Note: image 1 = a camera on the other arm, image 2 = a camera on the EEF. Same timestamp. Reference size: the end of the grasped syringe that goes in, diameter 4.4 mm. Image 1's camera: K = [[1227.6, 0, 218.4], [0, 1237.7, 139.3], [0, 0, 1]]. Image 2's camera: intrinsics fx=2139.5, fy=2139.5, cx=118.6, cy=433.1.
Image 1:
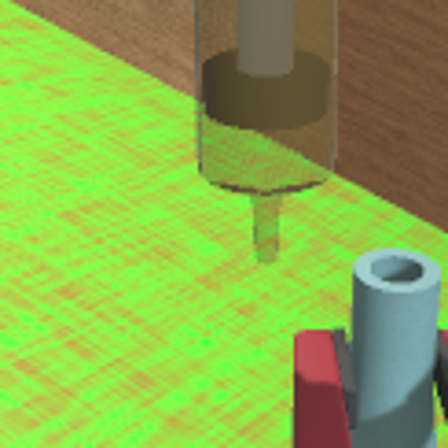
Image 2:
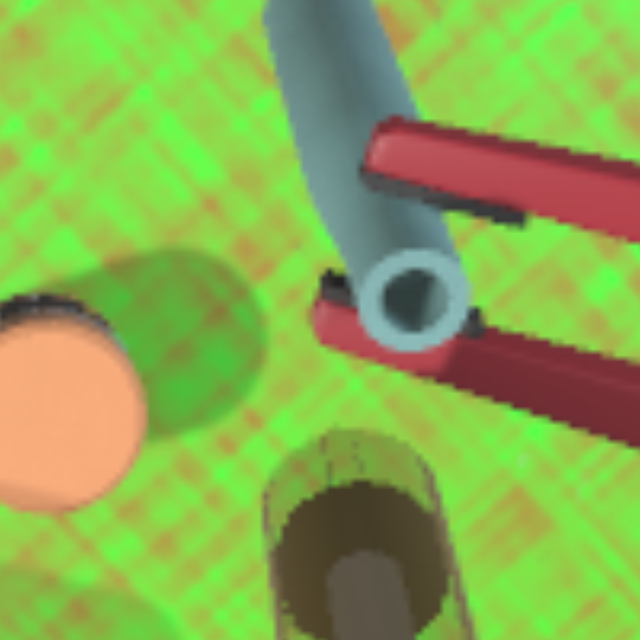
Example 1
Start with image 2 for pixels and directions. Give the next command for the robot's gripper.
Move the grasped syringe 13 mm right and 15 mm towards the camera. Then guide it straight in.
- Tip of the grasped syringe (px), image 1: (266, 258)
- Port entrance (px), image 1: (397, 269)
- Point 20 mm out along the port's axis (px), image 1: (405, 147)
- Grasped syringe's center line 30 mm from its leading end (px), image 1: (266, 71)
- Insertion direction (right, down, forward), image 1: [0.00, 0.91, 0.40]
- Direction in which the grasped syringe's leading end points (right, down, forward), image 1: [0.02, 0.92, 0.39]
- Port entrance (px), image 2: (414, 301)
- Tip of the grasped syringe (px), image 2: (337, 439)
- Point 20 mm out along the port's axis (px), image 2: (442, 382)
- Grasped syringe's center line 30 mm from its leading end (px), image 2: (364, 579)
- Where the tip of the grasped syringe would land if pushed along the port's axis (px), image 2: (337, 438)
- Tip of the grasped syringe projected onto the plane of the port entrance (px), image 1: (266, 259)
